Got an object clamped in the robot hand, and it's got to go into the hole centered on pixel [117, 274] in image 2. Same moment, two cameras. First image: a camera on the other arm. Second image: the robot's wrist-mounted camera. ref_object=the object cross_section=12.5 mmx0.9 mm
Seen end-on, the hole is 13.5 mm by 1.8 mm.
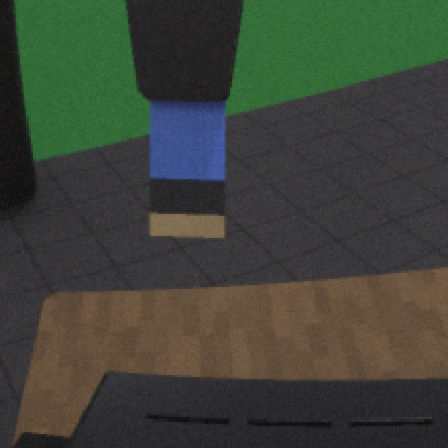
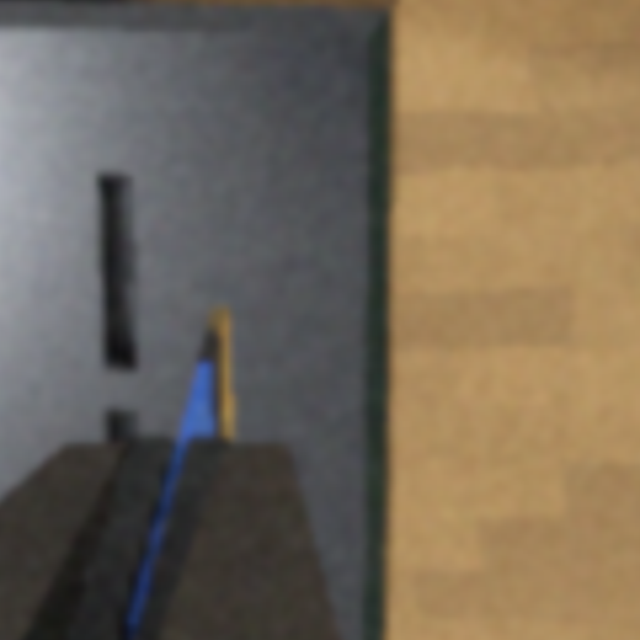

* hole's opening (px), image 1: [187, 418]
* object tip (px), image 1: [187, 236]
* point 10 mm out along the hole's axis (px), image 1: [187, 366]
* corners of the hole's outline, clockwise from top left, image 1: [148, 413], [228, 418], [228, 423], [146, 418]
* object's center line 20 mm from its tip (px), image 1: [187, 119]
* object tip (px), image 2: [223, 409]
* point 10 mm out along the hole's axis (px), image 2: [100, 319]
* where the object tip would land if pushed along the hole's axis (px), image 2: [257, 263]
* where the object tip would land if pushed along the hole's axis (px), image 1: [188, 393]

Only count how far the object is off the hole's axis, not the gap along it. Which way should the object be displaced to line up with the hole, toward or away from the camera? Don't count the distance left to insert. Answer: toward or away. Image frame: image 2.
away

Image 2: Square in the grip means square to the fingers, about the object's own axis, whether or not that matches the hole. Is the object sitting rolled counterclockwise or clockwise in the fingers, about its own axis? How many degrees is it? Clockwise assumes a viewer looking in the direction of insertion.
0 degrees

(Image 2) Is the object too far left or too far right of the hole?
right

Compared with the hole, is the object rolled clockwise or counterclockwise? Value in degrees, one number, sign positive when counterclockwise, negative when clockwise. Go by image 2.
1

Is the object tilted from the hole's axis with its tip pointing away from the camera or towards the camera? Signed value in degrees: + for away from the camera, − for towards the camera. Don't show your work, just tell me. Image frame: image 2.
0
